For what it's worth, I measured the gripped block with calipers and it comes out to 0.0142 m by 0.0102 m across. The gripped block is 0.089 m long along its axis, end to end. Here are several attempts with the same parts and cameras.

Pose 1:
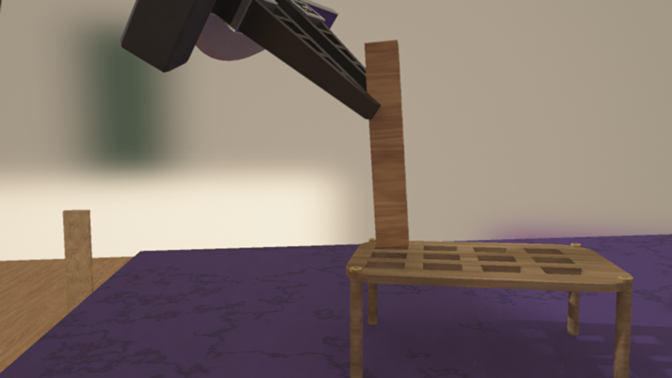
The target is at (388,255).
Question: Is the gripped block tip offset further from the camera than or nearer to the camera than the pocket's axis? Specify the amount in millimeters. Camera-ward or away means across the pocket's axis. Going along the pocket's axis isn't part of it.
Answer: 0 mm
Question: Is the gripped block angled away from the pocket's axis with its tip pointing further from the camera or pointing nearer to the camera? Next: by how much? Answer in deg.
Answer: 0°
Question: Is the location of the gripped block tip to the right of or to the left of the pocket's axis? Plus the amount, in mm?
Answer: right, 2 mm
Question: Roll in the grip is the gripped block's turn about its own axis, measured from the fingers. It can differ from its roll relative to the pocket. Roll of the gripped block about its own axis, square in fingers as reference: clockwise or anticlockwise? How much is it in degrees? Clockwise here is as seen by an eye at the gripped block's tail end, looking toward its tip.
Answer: anticlockwise, 25°
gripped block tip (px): (393,245)
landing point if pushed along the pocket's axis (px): (392,255)
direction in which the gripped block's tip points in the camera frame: [0.06, 1.00, 0.07]
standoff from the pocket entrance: 5 mm

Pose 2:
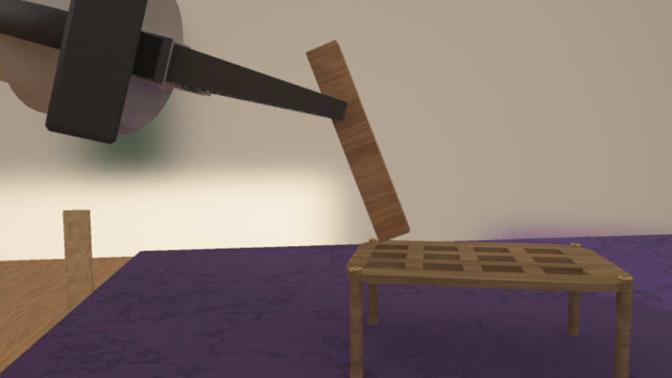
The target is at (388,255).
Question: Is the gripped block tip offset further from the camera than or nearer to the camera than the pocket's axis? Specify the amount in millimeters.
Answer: nearer, 2 mm
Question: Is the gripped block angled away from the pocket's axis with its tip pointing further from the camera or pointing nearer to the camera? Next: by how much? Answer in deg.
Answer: nearer, 1°
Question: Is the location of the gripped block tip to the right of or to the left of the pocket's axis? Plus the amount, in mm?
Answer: right, 3 mm
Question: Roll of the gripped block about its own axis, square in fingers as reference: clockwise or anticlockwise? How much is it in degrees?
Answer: 0°
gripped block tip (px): (395,235)
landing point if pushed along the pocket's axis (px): (395,256)
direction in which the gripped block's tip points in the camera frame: [0.36, 0.93, 0.02]
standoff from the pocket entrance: 9 mm

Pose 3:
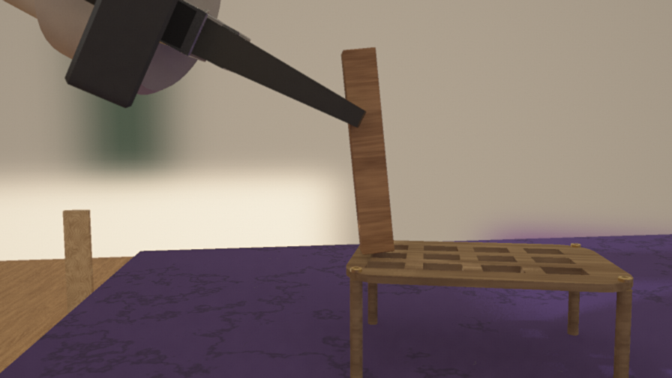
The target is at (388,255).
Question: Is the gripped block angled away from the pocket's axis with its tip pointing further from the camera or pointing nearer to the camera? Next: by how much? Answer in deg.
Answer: further, 1°
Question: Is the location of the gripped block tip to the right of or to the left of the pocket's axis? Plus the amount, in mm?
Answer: left, 5 mm
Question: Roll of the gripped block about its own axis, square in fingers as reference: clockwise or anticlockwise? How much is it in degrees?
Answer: anticlockwise, 13°
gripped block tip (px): (377,250)
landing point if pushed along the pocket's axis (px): (377,255)
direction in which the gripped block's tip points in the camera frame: [0.10, 0.99, 0.09]
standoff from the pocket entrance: 2 mm

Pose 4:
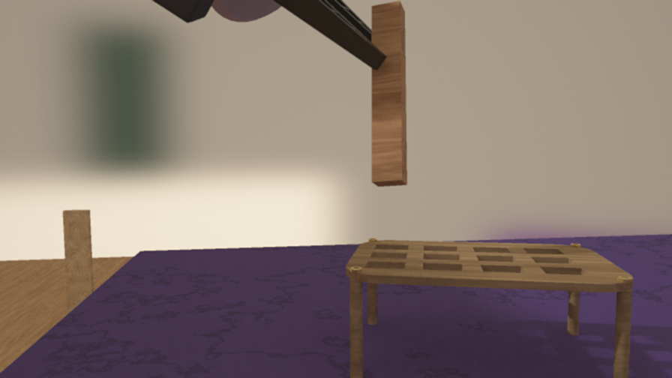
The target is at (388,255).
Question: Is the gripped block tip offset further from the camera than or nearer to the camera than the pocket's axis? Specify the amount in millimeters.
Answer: further, 8 mm
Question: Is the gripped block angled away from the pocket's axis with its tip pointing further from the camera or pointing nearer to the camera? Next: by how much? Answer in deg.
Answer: nearer, 17°
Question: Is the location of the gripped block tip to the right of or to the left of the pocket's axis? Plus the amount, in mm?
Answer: 0 mm
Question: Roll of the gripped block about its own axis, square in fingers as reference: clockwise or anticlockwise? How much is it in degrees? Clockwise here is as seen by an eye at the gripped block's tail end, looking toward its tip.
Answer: anticlockwise, 12°
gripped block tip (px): (389,183)
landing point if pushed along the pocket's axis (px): (389,251)
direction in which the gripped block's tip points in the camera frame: [-0.01, 0.98, -0.20]
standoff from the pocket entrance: 32 mm

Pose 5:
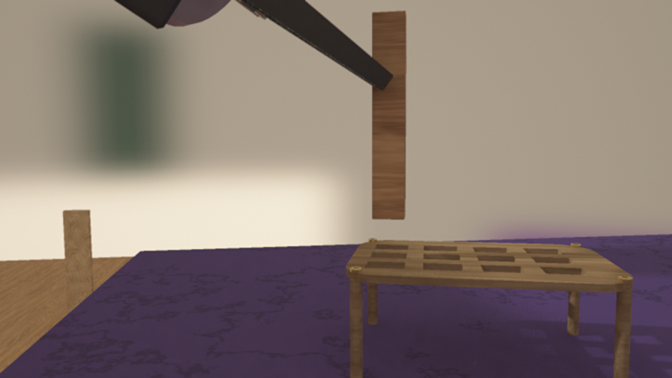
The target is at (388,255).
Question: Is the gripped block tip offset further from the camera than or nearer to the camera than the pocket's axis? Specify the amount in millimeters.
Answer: 0 mm
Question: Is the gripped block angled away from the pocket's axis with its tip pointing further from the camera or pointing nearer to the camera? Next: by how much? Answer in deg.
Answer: 0°
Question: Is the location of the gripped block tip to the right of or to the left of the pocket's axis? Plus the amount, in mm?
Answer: 0 mm
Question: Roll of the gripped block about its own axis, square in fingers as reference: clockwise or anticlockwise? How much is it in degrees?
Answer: 0°
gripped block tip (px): (388,218)
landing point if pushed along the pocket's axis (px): (388,255)
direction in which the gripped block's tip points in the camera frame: [0.01, 1.00, 0.08]
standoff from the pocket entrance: 17 mm

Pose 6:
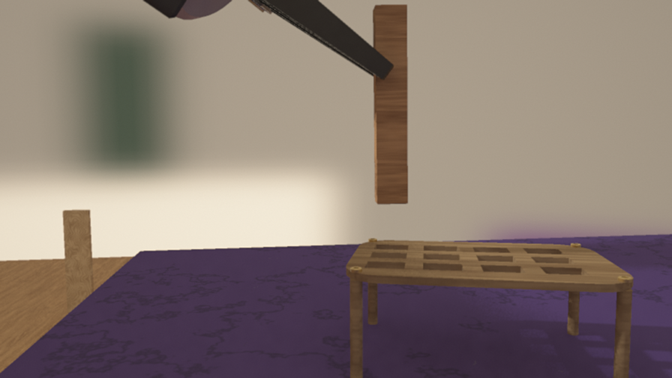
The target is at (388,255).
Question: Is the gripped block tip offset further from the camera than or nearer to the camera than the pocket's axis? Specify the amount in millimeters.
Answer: further, 13 mm
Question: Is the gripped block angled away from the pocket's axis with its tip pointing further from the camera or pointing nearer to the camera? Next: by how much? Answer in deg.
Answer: further, 2°
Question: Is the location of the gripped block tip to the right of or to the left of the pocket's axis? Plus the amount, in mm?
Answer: right, 1 mm
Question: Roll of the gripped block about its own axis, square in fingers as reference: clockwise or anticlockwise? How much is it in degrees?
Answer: anticlockwise, 11°
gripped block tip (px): (391,202)
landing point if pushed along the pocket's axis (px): (390,249)
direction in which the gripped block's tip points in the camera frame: [0.02, 0.99, 0.12]
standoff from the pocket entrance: 22 mm
